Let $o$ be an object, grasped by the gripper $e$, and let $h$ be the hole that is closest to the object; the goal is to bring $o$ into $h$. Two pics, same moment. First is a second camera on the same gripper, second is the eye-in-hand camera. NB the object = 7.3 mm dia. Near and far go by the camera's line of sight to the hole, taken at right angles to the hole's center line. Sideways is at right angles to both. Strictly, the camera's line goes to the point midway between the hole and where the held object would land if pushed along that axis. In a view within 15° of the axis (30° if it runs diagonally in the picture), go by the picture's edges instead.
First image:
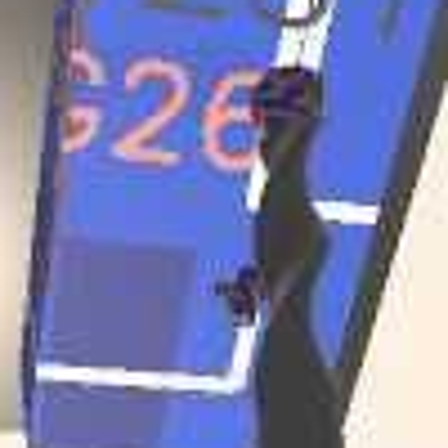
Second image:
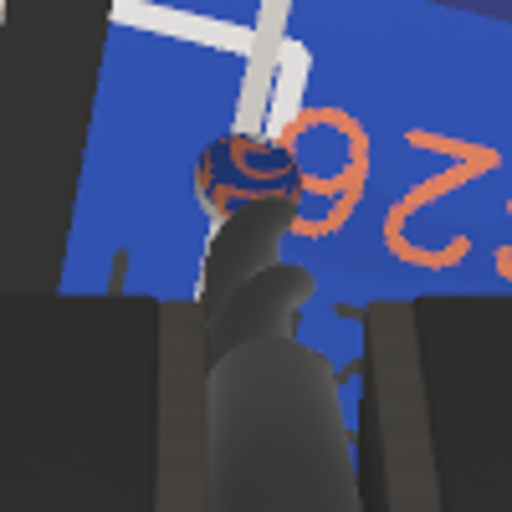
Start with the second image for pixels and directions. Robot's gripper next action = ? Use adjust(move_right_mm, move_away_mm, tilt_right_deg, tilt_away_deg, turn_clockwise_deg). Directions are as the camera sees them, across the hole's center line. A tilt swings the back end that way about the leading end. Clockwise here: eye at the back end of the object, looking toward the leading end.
adjust(-1.3, 0.1, -6, 14, 0)
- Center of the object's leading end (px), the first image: (290, 135)
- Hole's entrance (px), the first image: (290, 105)
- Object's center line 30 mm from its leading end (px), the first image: (296, 364)
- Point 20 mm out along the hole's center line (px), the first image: (331, 203)
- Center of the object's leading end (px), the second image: (251, 232)
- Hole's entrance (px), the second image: (247, 186)
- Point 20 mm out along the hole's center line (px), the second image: (204, 310)
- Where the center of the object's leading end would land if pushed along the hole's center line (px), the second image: (265, 191)
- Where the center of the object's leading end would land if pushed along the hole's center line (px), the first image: (277, 103)
